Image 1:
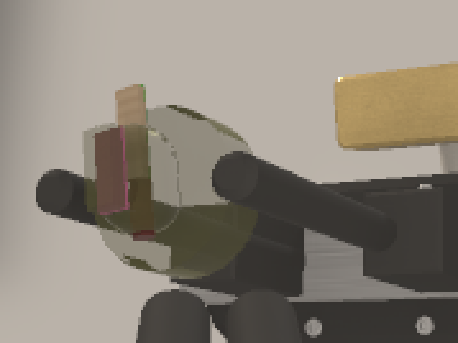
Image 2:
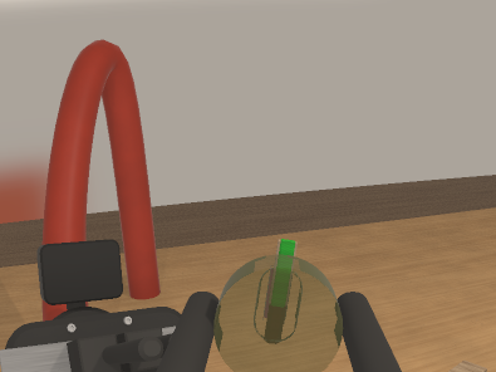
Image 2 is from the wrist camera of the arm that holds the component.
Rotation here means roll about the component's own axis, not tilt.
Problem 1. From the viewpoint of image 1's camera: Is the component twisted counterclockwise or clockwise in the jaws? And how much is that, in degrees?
8 degrees counterclockwise
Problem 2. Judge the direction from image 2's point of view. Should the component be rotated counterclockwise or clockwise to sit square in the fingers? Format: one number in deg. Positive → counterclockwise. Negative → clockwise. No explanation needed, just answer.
8
